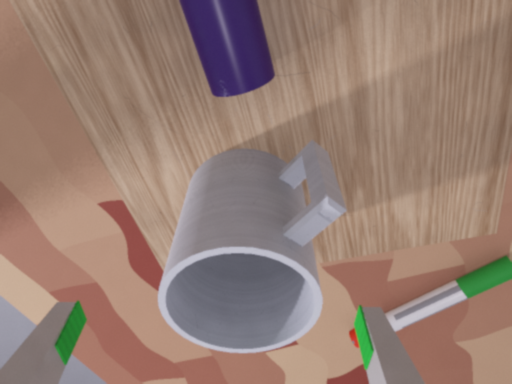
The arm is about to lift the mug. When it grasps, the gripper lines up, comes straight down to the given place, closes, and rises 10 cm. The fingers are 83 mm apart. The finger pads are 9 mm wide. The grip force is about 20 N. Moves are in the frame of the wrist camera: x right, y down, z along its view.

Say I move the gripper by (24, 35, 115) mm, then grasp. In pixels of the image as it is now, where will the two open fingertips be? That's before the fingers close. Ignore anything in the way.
(210, 306) and (343, 308)

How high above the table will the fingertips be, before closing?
54 mm

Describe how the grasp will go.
A finger catches its edge, and pushes it aside.
